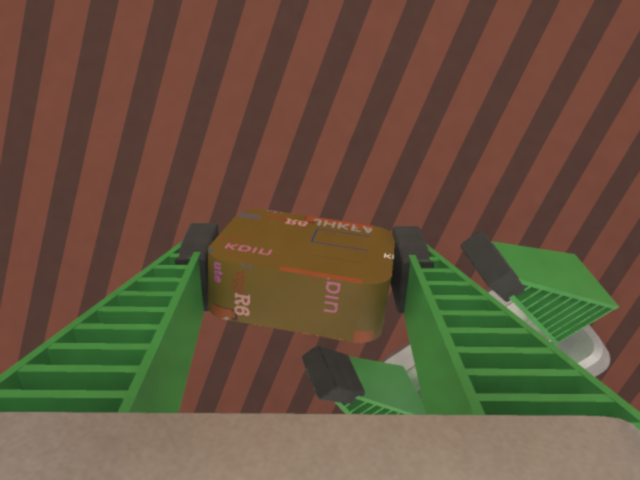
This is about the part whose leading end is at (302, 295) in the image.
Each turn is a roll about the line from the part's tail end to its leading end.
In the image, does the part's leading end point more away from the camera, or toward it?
away

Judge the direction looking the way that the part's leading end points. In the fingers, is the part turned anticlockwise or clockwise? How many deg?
10.5 deg clockwise

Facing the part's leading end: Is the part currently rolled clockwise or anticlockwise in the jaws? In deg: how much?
10.5 deg anticlockwise

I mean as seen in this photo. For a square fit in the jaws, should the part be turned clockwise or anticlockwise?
anticlockwise
